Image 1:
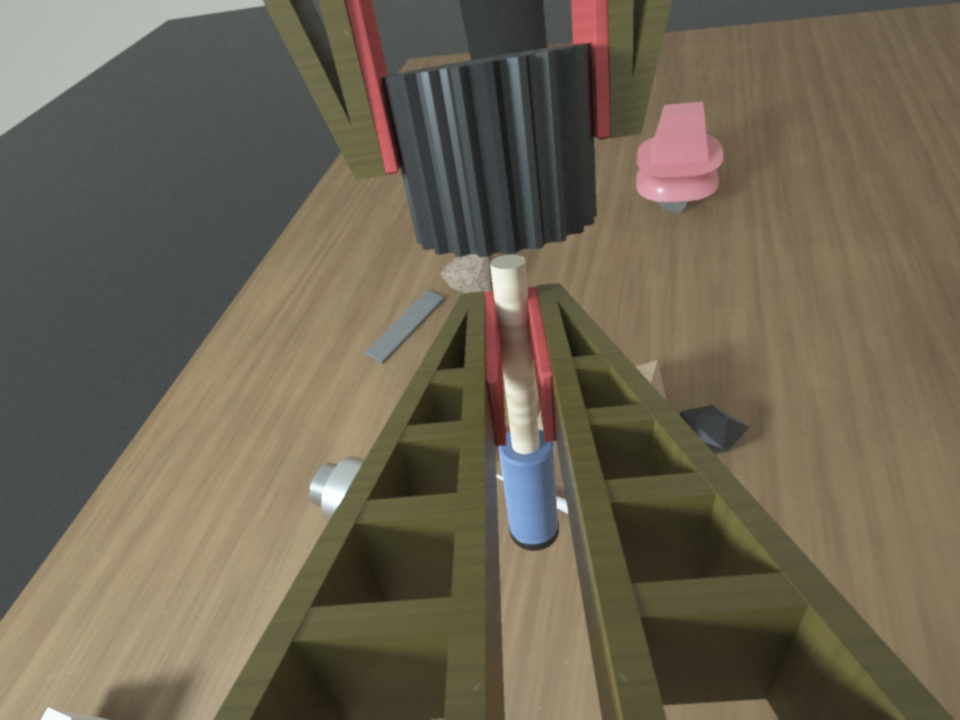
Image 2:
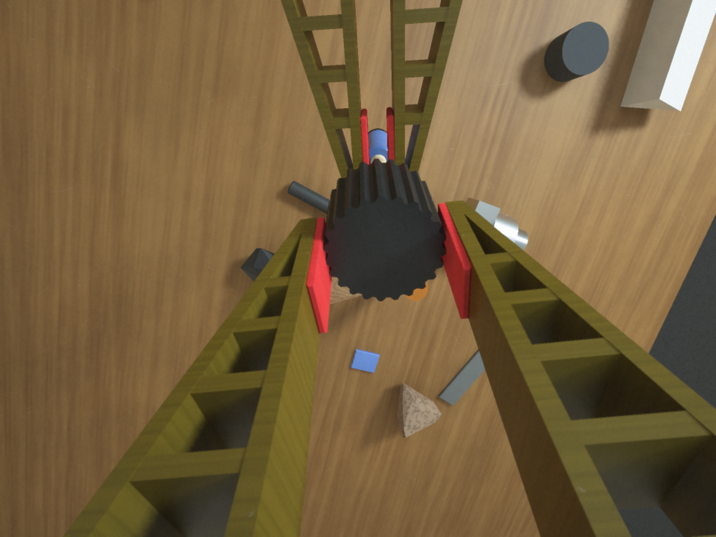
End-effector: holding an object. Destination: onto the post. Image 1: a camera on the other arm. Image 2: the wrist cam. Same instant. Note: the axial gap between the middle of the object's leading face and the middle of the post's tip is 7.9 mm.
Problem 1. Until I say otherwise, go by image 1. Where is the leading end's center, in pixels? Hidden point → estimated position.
(505, 223)
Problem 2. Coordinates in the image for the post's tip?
(507, 261)
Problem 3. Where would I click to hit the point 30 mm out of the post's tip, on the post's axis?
(489, 72)
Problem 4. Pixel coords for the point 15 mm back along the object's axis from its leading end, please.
(492, 127)
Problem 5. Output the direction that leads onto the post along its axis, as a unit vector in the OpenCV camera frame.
[0.11, 0.82, 0.56]
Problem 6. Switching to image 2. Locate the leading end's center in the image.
(380, 208)
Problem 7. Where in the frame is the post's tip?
(380, 206)
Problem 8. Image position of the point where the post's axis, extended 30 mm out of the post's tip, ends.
(382, 254)
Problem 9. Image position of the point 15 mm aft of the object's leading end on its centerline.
(382, 234)
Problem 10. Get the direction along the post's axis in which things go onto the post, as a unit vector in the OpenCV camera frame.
[0.02, -0.54, 0.84]
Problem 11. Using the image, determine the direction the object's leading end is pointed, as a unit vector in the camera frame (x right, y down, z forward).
[-0.02, -0.58, 0.81]
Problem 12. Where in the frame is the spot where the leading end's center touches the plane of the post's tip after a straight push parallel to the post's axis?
(379, 198)
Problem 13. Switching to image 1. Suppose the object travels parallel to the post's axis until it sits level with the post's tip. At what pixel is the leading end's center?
(509, 267)
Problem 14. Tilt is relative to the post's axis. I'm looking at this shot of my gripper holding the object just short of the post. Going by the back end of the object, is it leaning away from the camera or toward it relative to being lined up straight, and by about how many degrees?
Away from the camera, 2.9°
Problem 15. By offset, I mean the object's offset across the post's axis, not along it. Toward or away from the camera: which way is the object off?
Toward the camera
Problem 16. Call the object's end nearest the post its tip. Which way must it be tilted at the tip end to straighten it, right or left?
left
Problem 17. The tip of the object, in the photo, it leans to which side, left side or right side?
right
